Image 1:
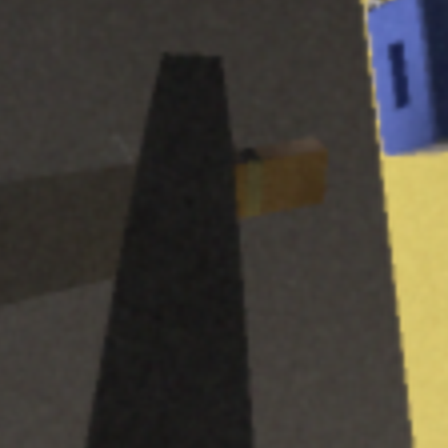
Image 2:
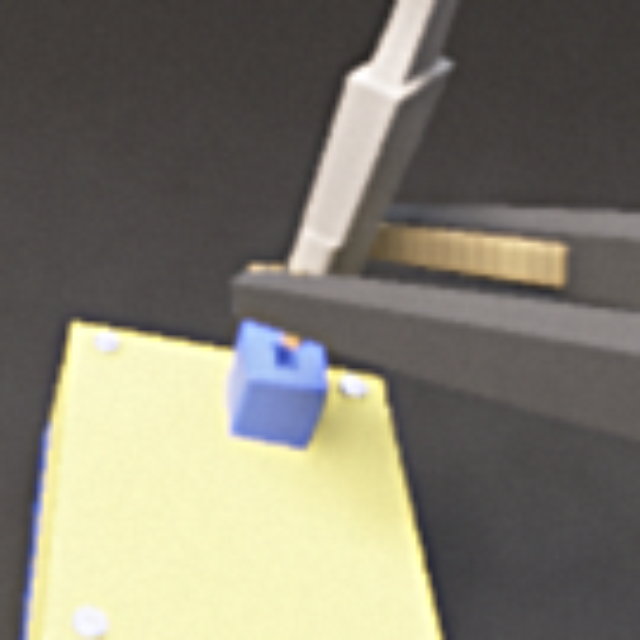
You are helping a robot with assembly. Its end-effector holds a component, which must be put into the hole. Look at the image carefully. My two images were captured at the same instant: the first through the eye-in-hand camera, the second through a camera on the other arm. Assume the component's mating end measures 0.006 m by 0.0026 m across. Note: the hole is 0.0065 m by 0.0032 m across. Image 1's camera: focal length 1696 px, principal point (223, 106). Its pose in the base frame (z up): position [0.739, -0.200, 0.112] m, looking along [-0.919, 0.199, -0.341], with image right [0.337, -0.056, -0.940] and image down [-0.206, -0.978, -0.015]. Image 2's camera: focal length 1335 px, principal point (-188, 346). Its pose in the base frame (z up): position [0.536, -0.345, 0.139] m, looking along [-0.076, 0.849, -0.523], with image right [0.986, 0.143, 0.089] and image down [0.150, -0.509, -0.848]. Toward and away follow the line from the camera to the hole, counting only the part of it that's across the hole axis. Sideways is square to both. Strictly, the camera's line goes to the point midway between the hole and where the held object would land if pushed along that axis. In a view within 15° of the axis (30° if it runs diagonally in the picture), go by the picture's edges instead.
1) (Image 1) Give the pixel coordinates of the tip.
(320, 169)

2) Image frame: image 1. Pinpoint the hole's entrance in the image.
(398, 74)

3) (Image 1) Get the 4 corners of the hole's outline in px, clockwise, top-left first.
(387, 45), (401, 39), (409, 104), (395, 109)

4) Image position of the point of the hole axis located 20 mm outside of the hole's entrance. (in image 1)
(209, 85)

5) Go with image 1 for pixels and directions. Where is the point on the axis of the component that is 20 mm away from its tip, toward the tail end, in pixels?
(126, 204)

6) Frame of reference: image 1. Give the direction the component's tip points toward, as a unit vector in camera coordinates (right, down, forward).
[0.92, -0.15, 0.36]

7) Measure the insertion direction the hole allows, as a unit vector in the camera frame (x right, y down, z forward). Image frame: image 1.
[0.93, -0.06, 0.35]

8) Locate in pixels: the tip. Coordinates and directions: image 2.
(298, 337)

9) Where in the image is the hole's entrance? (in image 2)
(285, 355)

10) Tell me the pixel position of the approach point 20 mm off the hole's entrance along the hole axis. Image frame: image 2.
(325, 242)

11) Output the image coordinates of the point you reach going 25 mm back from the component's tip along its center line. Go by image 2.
(355, 192)

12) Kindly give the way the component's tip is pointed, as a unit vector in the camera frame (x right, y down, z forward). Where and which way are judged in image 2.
[-0.05, 0.75, 0.65]

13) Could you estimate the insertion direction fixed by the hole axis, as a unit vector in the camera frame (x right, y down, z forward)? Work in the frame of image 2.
[-0.07, 0.81, 0.58]

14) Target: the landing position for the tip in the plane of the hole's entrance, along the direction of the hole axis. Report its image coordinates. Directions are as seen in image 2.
(281, 387)

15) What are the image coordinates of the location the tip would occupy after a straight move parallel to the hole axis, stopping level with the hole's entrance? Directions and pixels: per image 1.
(403, 163)

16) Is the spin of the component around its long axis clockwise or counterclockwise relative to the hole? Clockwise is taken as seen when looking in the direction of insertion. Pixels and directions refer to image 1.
Clockwise

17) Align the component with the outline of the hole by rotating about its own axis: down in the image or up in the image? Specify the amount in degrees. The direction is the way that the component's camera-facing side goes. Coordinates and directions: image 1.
Up, 35°

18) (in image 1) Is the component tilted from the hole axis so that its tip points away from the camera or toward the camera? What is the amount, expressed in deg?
Away, 1°

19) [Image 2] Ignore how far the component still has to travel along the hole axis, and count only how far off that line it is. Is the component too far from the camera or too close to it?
Too close to the camera, by 9 mm.

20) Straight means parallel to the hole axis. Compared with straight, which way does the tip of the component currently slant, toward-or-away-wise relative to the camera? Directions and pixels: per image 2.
Away from the camera

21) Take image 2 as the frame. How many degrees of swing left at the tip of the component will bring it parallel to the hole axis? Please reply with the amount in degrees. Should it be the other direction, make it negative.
-1
